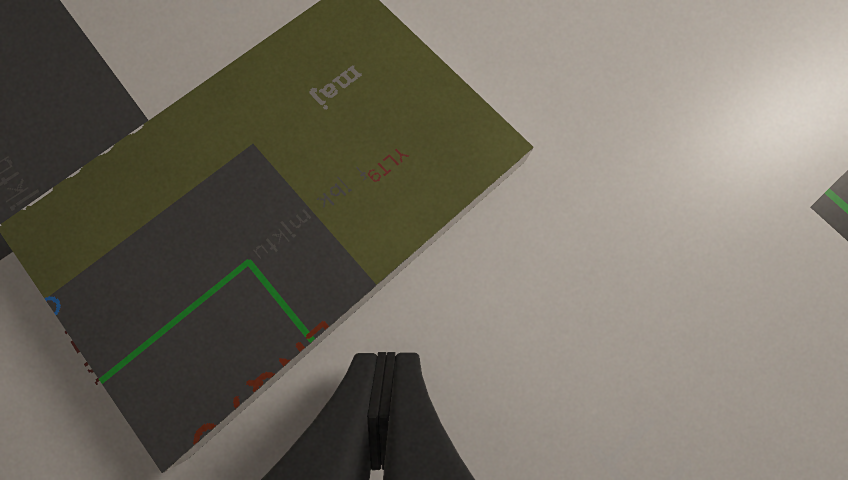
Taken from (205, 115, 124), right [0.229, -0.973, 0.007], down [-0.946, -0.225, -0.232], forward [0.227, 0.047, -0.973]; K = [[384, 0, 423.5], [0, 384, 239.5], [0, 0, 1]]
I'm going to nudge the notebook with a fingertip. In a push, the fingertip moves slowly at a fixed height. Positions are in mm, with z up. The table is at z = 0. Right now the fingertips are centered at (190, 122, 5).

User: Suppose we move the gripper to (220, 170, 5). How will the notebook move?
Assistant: It slides, and turns clockwise by about 20° (seen from above).

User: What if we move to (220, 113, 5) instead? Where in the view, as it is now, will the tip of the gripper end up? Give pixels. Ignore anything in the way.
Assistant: (437, 283)

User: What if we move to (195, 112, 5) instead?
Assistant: (423, 367)
